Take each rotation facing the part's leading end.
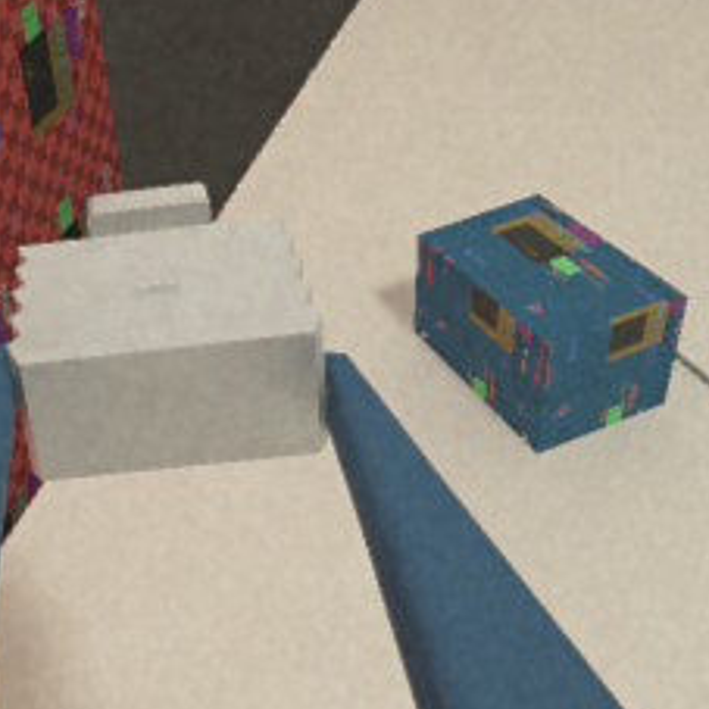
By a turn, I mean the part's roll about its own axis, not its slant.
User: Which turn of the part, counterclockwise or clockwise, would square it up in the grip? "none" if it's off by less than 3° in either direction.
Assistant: Counterclockwise
